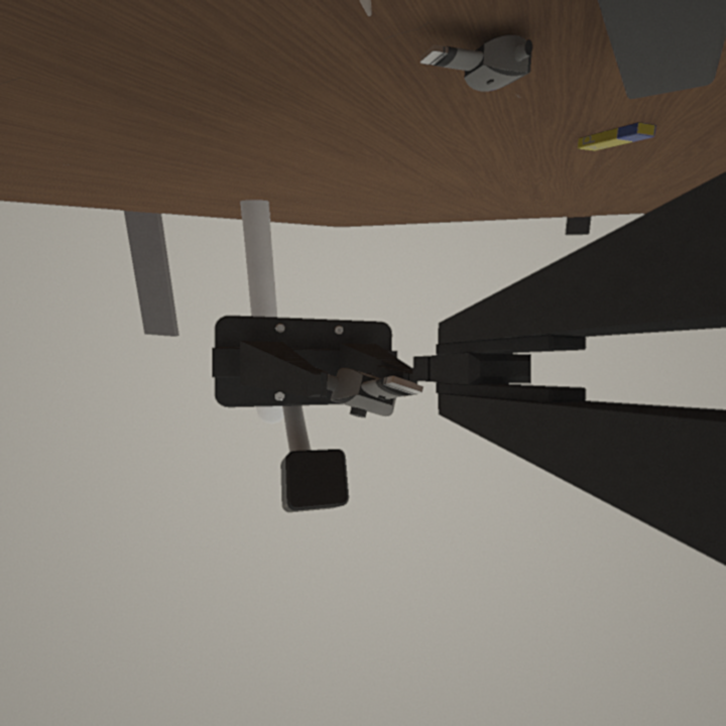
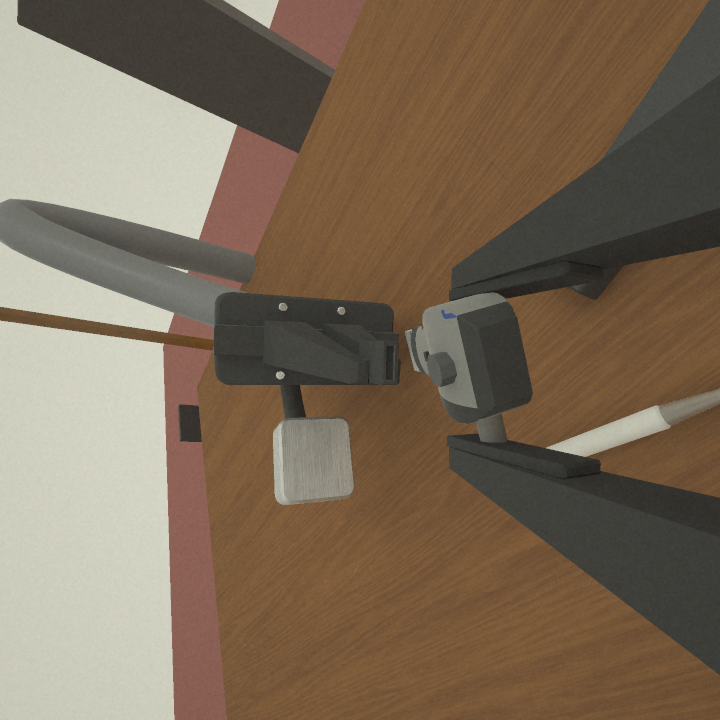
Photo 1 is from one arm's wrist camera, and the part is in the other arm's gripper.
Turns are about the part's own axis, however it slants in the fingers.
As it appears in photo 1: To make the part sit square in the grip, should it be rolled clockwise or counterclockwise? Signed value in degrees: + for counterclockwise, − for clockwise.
17
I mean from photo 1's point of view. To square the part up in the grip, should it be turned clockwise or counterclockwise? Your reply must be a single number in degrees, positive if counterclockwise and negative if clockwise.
17
